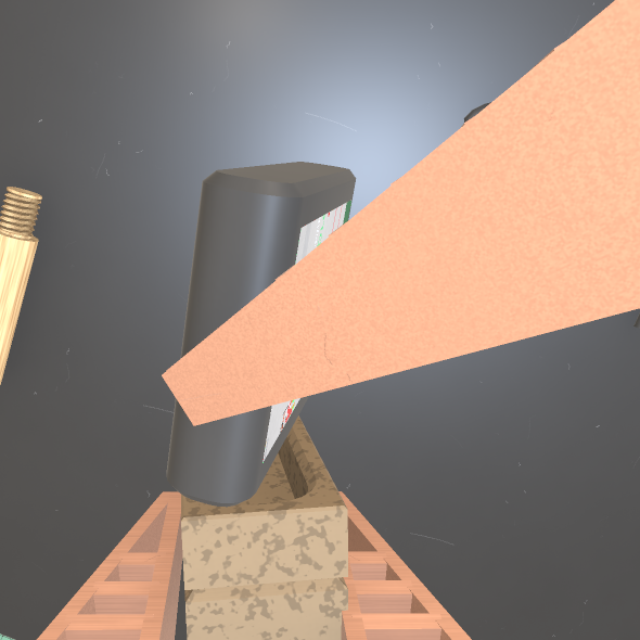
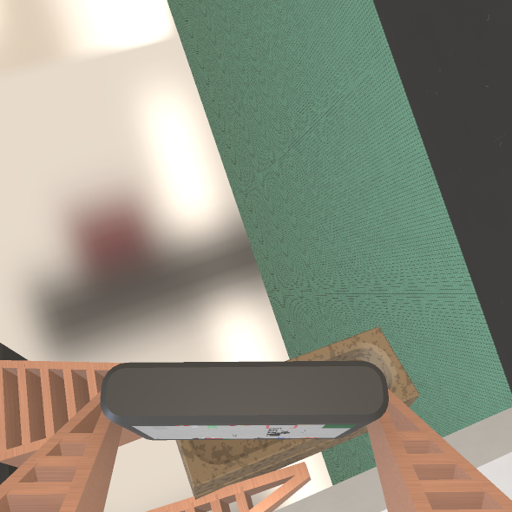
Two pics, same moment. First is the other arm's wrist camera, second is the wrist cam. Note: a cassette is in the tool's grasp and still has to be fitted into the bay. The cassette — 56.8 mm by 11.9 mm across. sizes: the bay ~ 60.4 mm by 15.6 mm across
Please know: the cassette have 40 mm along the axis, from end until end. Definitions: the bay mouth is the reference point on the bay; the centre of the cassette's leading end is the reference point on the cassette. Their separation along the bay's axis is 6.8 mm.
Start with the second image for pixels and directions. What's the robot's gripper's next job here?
Tilt the cassette's tail end 11 degrees away from the camera, pivoting on its leading end. Roll it 21 degrees counterclockwise, as seen from its tail end. Shift the cassette 12.2 mm right and 10.5 mm away from the camera. Then push it straight in.
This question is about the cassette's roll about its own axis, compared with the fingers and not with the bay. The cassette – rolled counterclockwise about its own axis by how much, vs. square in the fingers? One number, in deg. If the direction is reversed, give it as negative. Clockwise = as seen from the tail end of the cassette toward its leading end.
0
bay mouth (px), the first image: [242, 427]
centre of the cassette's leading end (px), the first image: [257, 421]
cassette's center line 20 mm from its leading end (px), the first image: [276, 302]
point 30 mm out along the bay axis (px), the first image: [237, 267]
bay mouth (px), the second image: [294, 399]
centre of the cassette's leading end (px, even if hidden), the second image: [244, 416]
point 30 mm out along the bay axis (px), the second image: [309, 355]
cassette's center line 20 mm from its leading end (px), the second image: [244, 405]
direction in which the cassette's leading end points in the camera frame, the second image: [0.01, 0.41, 0.91]
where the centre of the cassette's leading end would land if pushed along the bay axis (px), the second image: [243, 423]
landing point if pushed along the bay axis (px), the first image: [258, 460]
